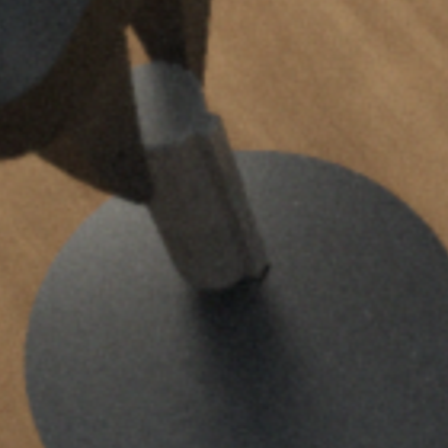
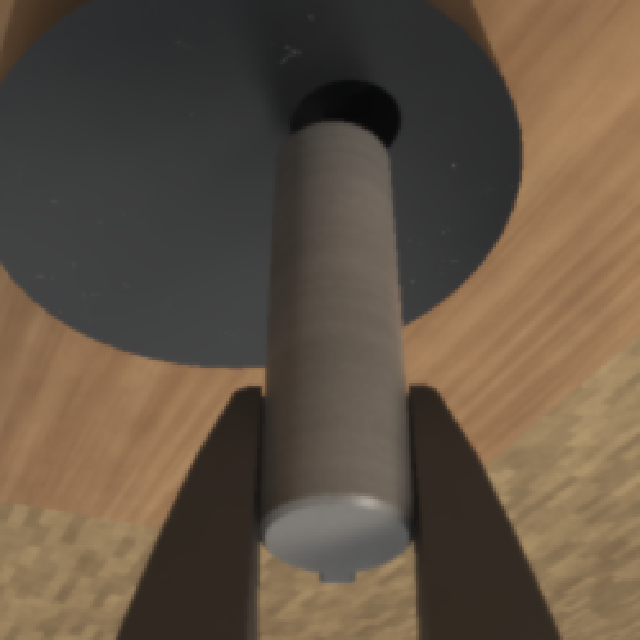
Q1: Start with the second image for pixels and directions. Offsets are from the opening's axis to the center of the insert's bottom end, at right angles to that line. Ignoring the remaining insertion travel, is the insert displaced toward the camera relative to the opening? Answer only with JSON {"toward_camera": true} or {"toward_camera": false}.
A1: {"toward_camera": false}
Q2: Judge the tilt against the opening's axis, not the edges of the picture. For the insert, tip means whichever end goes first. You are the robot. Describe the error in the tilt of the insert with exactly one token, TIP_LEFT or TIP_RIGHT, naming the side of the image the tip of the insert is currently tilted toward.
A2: TIP_RIGHT
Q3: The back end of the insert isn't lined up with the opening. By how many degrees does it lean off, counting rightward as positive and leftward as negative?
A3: -5°
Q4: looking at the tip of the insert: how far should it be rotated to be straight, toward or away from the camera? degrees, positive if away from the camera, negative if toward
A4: -3°
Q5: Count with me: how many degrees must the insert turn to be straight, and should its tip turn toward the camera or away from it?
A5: 3 degrees, toward the camera.
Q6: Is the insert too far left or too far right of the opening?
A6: left
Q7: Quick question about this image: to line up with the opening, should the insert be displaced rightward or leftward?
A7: It should be displaced rightward.
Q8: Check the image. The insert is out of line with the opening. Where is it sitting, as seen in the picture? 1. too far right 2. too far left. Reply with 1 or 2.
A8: 2
